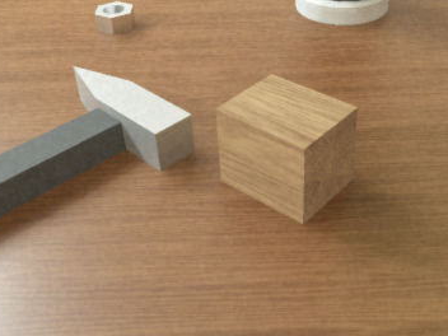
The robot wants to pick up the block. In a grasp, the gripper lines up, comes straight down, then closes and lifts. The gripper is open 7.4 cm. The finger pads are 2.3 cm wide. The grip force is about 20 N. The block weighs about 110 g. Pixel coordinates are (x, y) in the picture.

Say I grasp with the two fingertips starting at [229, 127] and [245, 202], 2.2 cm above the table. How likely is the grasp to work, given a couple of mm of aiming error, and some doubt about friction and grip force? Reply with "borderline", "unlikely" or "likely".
unlikely
